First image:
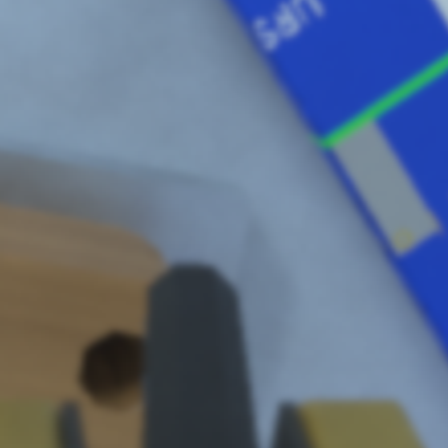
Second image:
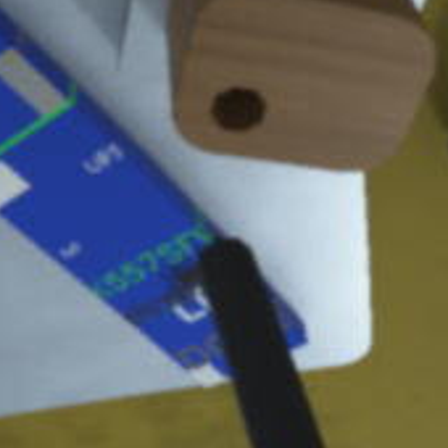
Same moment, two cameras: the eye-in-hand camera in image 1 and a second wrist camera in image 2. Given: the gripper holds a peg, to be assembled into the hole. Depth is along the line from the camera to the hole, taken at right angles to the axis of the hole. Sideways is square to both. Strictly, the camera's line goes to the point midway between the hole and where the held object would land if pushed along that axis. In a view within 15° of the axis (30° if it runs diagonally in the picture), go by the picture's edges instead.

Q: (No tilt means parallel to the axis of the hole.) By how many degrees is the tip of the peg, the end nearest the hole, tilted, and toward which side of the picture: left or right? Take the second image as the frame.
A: 9° to the left
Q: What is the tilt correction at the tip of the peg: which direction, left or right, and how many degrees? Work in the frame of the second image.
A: Right, 9°
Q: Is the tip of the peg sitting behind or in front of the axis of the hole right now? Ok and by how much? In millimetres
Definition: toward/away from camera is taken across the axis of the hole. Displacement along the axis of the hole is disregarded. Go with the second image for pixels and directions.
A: behind, 11 mm
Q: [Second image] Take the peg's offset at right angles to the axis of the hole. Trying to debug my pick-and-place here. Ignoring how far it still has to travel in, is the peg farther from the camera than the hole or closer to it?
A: Farther
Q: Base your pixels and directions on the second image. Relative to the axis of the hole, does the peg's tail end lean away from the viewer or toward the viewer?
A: toward
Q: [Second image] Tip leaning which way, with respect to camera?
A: Away from the camera.
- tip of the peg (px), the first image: (191, 307)
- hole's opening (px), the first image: (120, 372)
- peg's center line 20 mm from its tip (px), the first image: (195, 387)
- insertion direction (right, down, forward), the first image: [0.04, -0.31, 0.95]
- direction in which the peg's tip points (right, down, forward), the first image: [0.18, -0.37, 0.91]
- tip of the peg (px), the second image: (224, 258)
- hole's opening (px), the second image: (238, 110)
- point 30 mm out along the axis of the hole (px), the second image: (259, 244)
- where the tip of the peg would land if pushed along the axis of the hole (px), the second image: (214, 170)
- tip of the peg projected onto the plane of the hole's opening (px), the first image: (157, 256)
